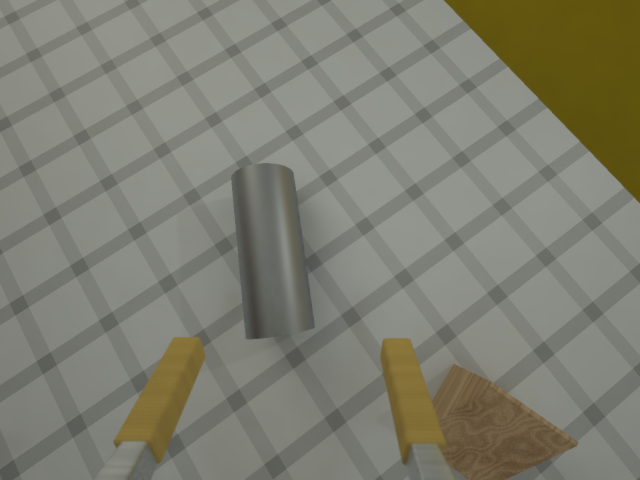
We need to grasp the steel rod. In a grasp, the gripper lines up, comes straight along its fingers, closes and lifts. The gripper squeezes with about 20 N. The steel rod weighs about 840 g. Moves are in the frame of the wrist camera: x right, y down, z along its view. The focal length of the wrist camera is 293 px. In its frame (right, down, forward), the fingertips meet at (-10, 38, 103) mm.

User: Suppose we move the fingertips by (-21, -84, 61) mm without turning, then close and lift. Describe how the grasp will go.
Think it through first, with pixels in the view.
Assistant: Open fingertips: (210, 157) and (321, 157)
Their height above the table: 39 mm
Way in: clear.
The fingers overlap it by 3 mm from their tips.
They meet a corner or a slope.
That's too steep for friction to hold.
Answer: It slips out as the fingers close.

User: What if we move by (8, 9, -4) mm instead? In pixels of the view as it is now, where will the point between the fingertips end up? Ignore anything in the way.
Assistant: (314, 378)

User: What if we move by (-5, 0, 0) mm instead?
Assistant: (278, 347)

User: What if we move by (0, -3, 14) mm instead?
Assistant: (295, 326)

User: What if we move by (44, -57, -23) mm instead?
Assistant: (446, 168)

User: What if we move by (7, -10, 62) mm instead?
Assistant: (314, 289)

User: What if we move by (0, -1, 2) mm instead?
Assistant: (292, 342)

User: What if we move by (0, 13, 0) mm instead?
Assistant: (292, 383)

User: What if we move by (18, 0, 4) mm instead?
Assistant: (342, 342)
